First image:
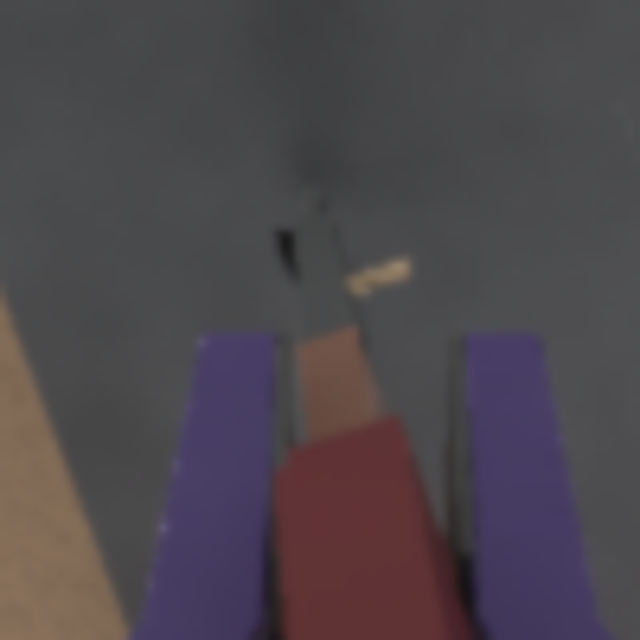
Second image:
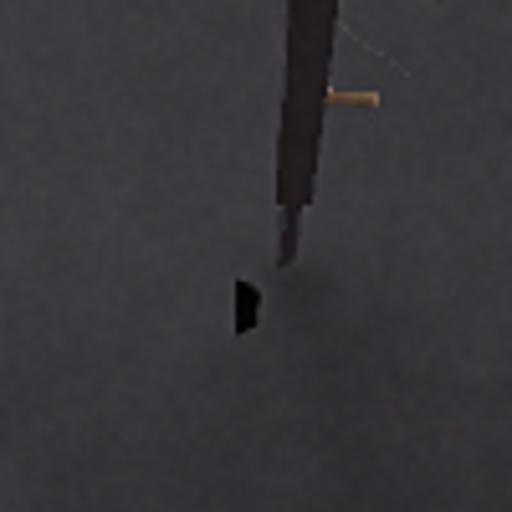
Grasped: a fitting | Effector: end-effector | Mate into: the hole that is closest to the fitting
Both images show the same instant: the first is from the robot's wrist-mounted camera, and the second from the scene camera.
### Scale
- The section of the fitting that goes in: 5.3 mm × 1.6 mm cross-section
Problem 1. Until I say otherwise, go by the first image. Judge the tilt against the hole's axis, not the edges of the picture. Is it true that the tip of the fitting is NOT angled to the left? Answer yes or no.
no
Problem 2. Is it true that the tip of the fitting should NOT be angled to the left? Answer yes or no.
yes
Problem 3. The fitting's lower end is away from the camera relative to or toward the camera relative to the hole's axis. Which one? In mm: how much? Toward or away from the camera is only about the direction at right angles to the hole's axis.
Toward, 6 mm
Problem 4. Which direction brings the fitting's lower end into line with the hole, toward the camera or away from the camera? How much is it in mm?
Away, 6 mm
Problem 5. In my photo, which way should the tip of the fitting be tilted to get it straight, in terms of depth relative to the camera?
Toward the camera
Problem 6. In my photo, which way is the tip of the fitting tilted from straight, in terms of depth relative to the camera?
Away from the camera
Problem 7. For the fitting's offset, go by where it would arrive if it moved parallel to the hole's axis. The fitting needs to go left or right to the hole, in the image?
Left
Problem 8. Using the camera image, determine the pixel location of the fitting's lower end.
(315,208)
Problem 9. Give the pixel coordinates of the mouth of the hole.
(294,256)
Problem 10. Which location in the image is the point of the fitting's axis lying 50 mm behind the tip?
(351,430)
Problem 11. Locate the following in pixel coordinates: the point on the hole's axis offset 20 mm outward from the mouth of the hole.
(287,349)
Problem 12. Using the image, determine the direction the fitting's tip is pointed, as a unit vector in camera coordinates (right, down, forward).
[-0.07, -0.25, 0.97]
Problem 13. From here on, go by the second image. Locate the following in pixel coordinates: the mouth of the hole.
(246,306)
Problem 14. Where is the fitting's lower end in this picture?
(287,245)
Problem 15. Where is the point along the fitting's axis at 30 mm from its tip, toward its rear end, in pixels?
(307,42)
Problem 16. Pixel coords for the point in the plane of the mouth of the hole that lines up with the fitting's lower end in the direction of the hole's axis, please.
(288,261)
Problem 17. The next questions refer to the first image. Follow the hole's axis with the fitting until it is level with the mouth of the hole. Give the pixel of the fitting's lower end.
(316,197)
